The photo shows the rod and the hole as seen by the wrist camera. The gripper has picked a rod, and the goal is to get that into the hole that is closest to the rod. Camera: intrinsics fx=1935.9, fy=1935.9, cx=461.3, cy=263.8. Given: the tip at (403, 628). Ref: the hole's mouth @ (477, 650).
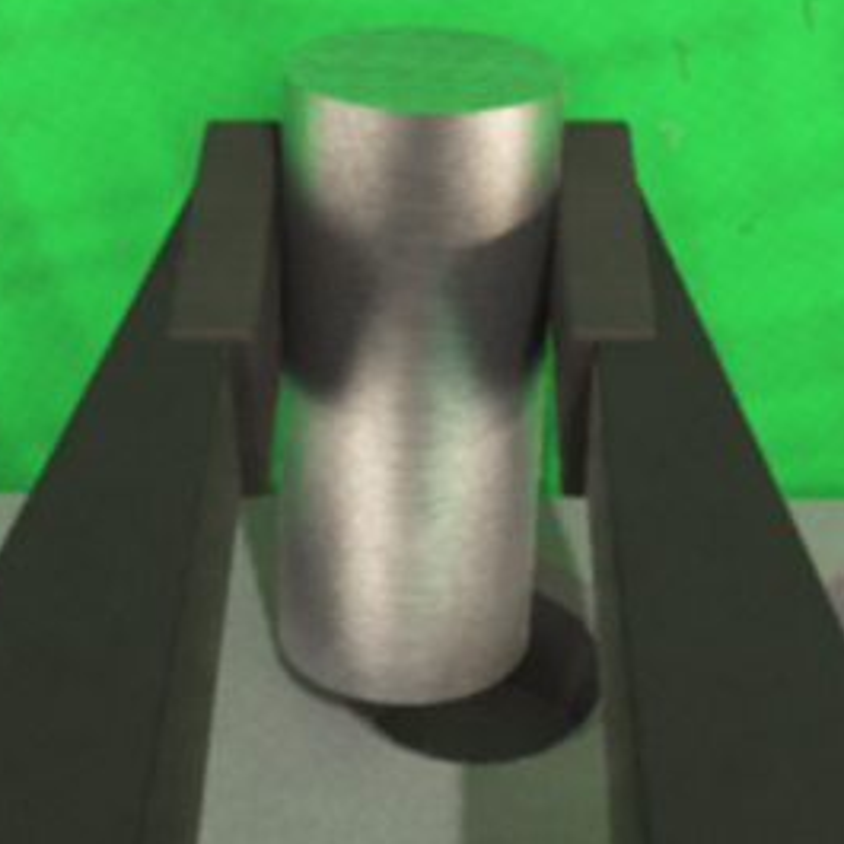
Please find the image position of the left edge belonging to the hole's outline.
(349, 649)
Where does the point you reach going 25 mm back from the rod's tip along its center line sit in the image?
(413, 370)
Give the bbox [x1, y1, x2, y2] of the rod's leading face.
[278, 561, 527, 703]
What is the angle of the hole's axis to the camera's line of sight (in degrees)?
45.3
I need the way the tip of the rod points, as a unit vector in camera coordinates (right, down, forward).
[-0.04, 0.92, 0.40]
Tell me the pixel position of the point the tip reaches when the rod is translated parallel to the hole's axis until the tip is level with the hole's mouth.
(403, 645)
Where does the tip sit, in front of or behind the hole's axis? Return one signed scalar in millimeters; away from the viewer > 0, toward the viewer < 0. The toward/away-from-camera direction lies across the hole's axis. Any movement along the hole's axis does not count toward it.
1
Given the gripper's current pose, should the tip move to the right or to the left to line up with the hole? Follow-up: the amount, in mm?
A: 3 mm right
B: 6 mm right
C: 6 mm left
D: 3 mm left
B
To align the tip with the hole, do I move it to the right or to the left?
Right
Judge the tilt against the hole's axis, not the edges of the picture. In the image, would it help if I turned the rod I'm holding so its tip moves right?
Yes
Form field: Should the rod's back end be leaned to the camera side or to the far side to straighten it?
The back end should be leaned 10.0° to the camera side.
